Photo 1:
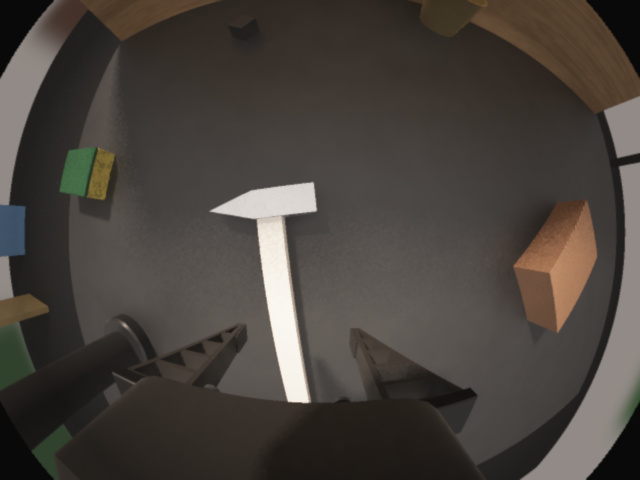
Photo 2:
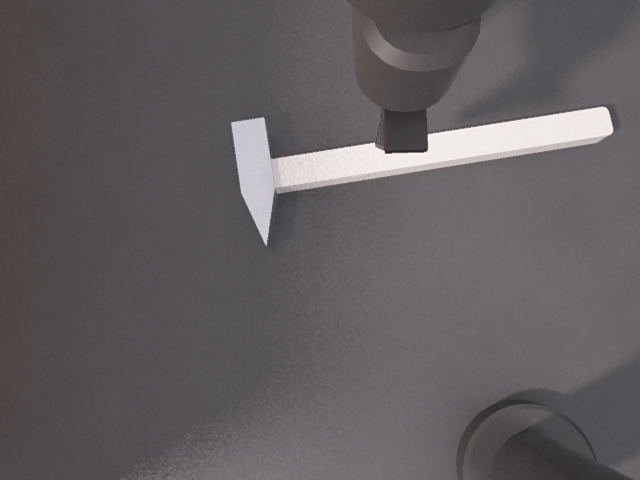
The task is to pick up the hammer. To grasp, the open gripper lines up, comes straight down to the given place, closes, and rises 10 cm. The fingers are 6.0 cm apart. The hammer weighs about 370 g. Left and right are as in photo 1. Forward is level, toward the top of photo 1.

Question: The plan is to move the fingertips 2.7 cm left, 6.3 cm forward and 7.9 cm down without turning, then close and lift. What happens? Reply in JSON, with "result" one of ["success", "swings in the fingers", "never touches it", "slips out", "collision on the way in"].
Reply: {"result": "success"}

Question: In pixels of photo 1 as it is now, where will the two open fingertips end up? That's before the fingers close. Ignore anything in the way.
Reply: [242, 228] and [307, 229]
